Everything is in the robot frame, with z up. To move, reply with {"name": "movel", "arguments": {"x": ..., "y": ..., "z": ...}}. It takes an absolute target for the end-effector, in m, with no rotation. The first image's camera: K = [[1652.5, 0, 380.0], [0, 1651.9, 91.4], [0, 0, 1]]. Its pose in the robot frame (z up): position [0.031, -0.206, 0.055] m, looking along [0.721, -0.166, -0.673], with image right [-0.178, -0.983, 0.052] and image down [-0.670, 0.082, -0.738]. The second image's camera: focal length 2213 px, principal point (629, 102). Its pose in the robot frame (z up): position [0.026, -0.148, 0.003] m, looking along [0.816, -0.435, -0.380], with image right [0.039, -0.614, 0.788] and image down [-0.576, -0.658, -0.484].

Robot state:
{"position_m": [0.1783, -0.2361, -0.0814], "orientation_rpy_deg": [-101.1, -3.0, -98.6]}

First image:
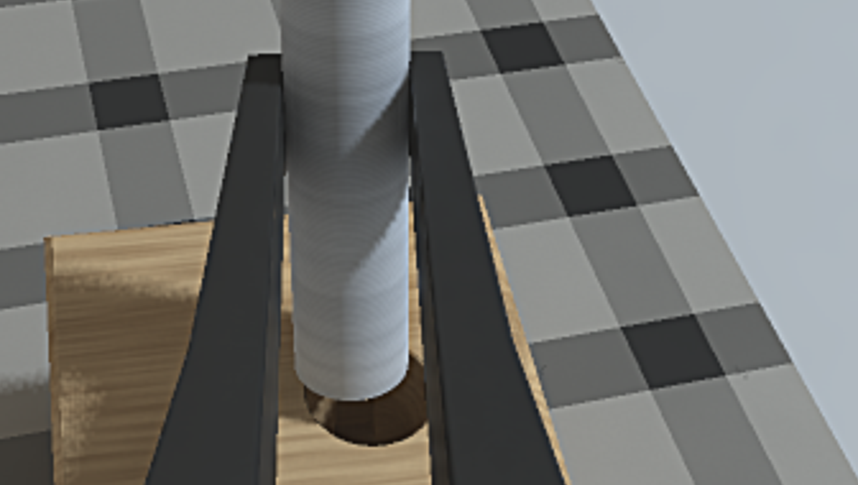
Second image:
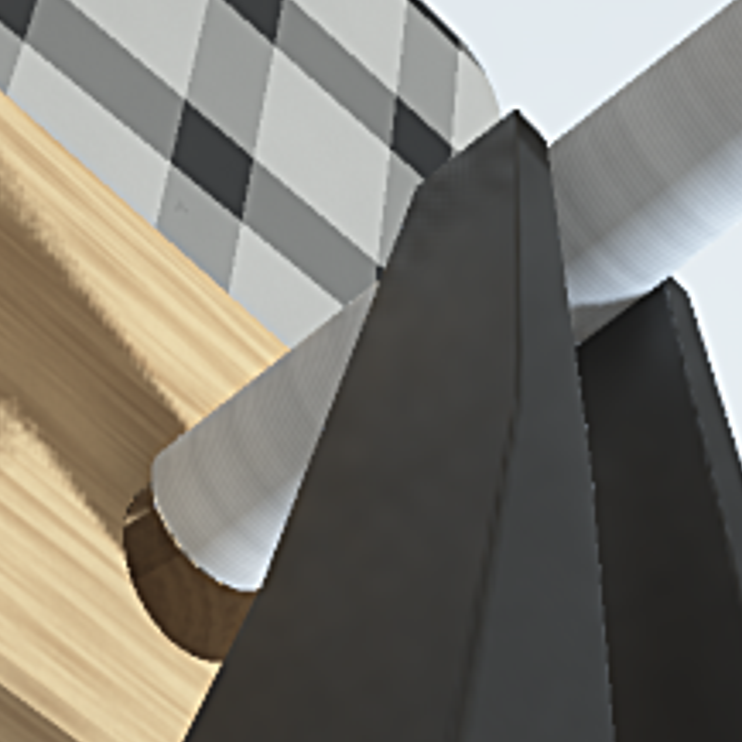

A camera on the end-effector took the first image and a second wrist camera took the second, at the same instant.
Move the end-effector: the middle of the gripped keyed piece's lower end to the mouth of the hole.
{"name": "movel", "arguments": {"x": 0.1759, "y": -0.2384, "z": -0.0843}}

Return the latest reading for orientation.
[-101.1, -3.0, -98.6]
